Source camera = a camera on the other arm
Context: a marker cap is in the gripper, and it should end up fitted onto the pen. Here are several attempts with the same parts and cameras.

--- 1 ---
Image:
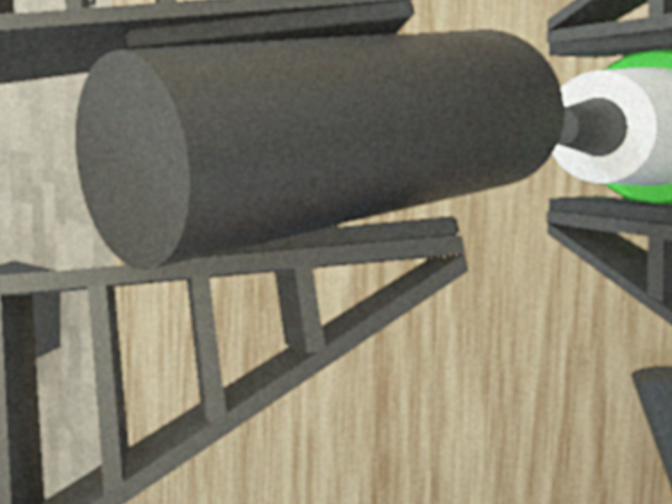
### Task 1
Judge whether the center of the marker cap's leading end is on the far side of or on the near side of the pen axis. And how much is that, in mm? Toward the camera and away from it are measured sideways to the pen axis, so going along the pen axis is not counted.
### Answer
0 mm
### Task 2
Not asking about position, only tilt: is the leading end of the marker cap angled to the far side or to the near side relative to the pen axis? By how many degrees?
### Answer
far side, 9 degrees
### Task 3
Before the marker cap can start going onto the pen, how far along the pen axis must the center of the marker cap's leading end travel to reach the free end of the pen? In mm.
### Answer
13 mm

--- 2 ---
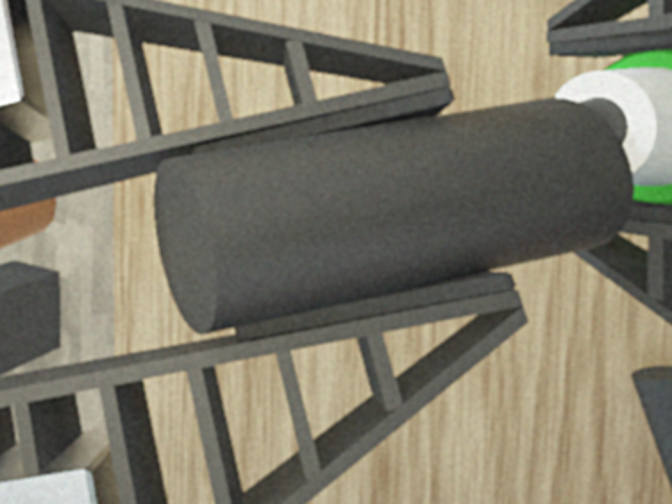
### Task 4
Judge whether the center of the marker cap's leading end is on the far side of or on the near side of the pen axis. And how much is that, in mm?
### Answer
near side, 2 mm
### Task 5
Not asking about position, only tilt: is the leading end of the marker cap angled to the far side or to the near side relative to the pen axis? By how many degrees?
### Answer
near side, 7 degrees
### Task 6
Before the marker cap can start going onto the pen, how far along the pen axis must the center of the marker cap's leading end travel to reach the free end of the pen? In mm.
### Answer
2 mm

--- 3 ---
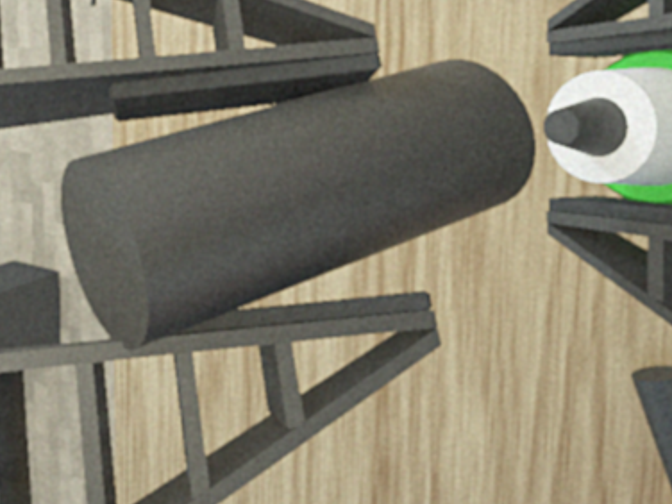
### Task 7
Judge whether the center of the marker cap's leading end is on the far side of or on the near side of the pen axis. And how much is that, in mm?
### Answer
far side, 2 mm
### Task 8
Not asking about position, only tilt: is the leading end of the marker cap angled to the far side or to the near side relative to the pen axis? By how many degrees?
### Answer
far side, 3 degrees
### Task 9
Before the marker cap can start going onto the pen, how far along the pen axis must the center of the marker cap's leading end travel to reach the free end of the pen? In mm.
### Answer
13 mm

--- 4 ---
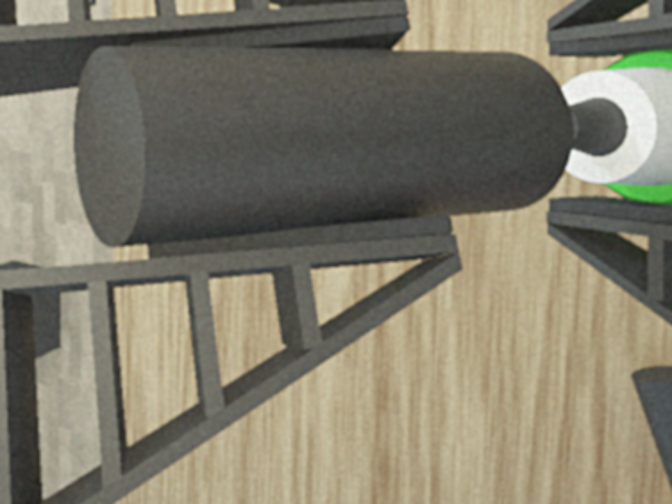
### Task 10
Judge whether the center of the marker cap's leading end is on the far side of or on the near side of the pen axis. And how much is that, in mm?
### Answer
near side, 2 mm
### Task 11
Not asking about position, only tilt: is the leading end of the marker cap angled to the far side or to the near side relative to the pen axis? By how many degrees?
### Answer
0 degrees
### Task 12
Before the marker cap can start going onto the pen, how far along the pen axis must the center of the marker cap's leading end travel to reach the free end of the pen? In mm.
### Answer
12 mm

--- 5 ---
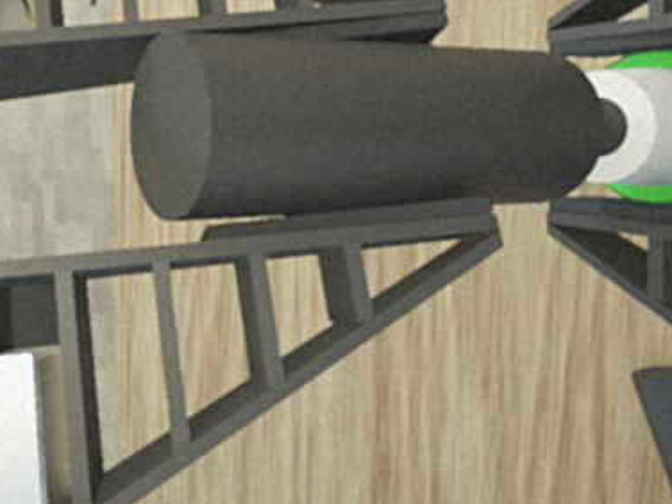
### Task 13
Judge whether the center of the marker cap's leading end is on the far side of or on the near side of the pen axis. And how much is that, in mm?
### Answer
0 mm
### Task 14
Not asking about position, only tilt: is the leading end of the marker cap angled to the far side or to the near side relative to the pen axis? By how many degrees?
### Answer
0 degrees
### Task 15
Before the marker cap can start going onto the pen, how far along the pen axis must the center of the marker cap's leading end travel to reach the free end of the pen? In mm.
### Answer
5 mm
